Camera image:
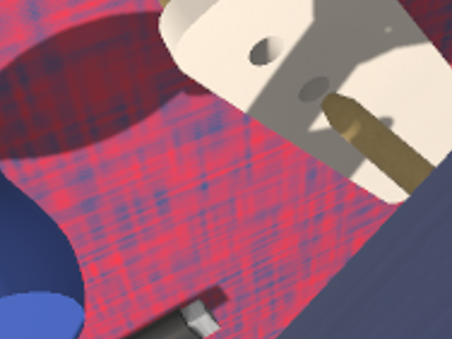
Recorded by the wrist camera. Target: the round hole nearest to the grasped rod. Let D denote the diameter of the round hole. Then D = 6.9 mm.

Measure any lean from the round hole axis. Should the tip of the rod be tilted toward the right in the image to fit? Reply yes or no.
yes

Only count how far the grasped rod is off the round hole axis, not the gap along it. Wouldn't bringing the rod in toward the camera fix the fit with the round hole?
No

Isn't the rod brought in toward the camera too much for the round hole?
Yes
